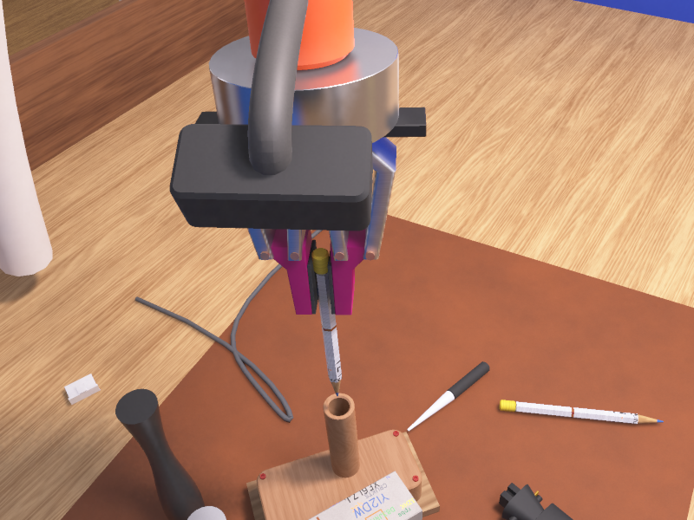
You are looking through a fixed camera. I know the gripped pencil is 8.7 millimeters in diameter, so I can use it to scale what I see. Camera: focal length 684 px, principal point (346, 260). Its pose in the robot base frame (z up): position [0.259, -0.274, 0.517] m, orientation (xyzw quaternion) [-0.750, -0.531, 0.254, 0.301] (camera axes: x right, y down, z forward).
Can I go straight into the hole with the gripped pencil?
Yes. It's lined up and straight, so push it straight in.
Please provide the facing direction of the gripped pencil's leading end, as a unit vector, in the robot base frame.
[0.00, 0.00, -1.00]
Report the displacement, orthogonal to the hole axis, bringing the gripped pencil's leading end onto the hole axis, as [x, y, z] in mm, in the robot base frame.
[0.0, 0.0, 0.0]
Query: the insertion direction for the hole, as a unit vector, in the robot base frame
[0.00, 0.00, -1.00]
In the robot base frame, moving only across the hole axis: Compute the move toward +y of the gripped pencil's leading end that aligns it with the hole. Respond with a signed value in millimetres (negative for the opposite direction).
0.0
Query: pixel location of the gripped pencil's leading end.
(337, 395)
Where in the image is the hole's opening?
(338, 405)
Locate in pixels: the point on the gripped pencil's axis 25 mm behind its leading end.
(334, 371)
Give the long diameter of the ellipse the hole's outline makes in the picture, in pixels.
22
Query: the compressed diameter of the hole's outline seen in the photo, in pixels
18
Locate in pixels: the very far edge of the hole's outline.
(337, 396)
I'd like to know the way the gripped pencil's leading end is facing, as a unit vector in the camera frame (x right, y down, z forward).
[0.06, 0.72, 0.69]
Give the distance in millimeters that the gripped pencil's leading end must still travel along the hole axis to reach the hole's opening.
10.9 mm
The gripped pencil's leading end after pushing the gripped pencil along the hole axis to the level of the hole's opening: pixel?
(338, 405)
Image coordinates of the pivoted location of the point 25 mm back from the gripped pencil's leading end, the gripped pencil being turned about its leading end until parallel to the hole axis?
(334, 371)
